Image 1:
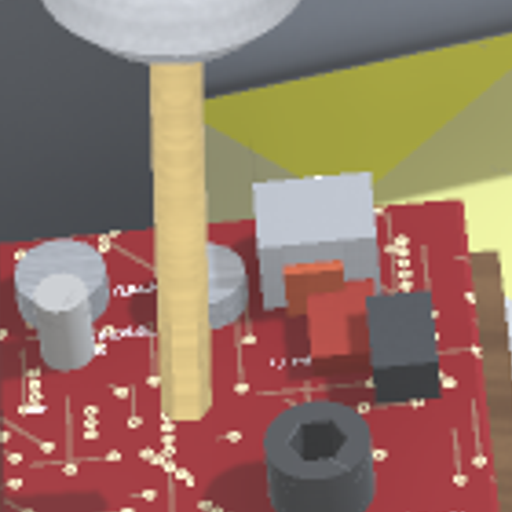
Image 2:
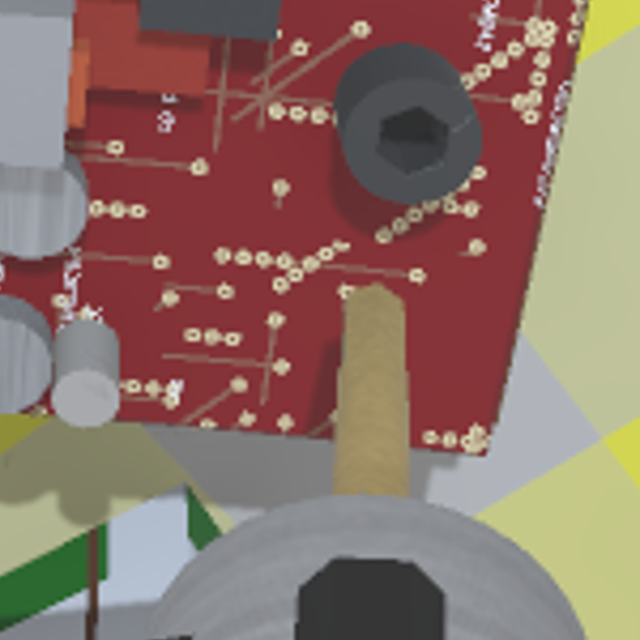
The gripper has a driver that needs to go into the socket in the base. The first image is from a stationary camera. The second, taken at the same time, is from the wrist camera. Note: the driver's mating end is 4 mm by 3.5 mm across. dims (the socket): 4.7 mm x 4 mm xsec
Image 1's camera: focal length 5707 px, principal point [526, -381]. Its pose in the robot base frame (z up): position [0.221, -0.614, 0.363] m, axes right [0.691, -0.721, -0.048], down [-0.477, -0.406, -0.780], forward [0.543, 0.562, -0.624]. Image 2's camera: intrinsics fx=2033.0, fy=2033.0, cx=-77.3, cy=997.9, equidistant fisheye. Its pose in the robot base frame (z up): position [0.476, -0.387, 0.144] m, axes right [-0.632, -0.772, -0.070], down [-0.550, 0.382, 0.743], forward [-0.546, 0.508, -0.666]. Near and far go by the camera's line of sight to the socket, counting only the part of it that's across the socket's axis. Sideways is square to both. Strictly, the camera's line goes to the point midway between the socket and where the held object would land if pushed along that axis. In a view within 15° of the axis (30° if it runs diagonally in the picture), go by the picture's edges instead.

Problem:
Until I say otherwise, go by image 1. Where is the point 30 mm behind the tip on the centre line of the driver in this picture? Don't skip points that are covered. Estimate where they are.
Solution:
[176, 103]
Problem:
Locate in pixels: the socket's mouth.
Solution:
[317, 439]
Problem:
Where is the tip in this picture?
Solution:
[186, 408]
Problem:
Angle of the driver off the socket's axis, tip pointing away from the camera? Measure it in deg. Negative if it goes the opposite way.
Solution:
-7
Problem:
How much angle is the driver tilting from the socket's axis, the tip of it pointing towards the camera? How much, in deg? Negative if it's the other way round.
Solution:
7
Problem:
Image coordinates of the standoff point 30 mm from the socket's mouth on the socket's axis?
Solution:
[289, 169]
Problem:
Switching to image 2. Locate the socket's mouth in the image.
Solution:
[413, 141]
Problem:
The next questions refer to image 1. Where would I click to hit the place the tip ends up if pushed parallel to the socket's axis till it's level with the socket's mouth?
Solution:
[190, 440]
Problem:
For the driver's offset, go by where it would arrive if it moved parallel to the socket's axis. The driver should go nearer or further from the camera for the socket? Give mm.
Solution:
Nearer, 1.6 mm.
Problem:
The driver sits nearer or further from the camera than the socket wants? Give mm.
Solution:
Further, 1.6 mm.
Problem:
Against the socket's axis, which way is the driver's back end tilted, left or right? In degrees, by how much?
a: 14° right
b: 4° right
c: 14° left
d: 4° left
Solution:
b
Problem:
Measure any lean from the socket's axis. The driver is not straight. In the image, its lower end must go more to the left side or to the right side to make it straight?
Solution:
right
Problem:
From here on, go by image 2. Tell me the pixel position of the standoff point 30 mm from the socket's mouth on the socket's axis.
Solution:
[490, 393]
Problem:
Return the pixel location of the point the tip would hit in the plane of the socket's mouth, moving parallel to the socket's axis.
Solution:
[367, 283]
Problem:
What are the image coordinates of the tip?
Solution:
[373, 310]
